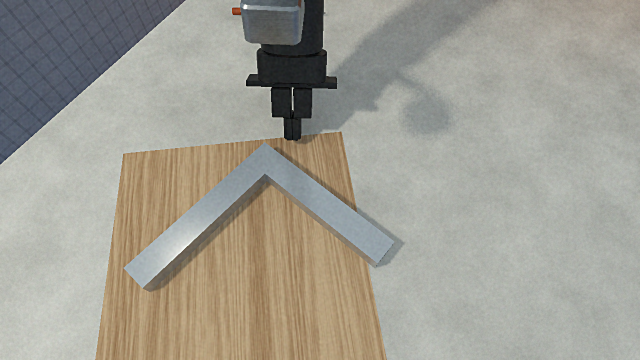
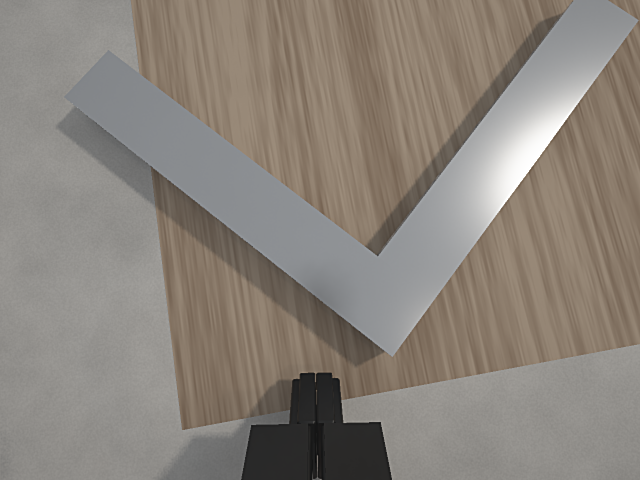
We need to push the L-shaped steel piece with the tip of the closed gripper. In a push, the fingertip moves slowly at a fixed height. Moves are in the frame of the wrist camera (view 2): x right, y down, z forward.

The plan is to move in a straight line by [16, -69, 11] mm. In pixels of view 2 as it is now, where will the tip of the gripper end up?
[355, 216]

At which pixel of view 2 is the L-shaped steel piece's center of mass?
[369, 171]

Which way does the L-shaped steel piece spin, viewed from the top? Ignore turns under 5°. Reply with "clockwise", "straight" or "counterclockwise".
straight

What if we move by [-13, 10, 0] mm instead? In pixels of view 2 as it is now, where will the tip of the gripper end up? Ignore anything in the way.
[282, 425]

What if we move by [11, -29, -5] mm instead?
[345, 325]

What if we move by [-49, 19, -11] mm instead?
[176, 467]

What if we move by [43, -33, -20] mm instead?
[447, 322]
